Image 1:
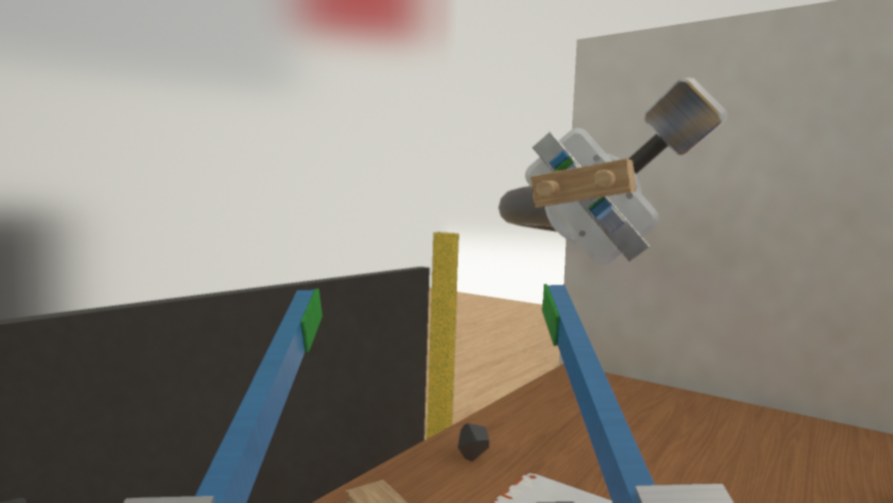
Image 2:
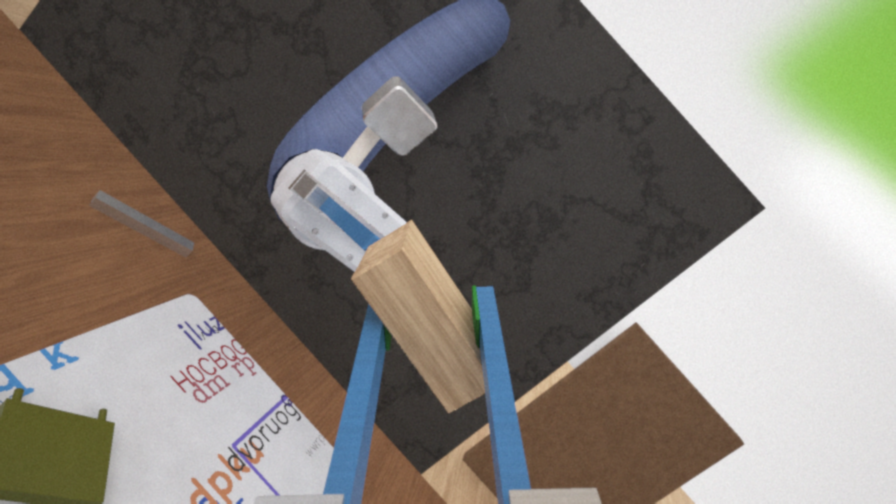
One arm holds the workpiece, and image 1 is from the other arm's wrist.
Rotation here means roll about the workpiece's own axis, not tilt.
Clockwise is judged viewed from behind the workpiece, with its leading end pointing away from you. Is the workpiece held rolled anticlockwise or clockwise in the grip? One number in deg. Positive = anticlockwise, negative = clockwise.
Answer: 31
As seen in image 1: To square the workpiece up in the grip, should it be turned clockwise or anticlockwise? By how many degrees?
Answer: 31 deg anticlockwise
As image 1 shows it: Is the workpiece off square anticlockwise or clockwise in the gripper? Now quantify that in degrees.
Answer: 31 deg clockwise
